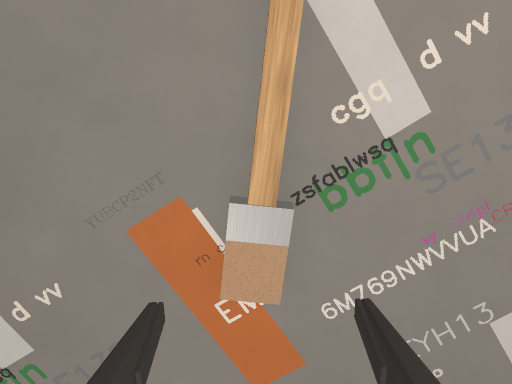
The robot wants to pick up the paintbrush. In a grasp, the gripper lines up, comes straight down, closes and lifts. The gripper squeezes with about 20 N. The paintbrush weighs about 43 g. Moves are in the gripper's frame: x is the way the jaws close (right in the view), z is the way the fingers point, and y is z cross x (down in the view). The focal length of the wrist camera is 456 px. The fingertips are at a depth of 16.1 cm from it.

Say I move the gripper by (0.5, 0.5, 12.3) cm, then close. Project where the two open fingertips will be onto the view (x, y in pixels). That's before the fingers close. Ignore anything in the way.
(210, 200) and (319, 198)

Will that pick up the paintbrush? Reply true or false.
false

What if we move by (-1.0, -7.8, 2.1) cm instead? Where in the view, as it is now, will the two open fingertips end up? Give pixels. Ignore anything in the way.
(125, 77) and (322, 73)

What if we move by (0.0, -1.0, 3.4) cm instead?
(177, 244) and (338, 241)

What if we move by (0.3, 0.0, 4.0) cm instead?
(188, 257) and (342, 254)
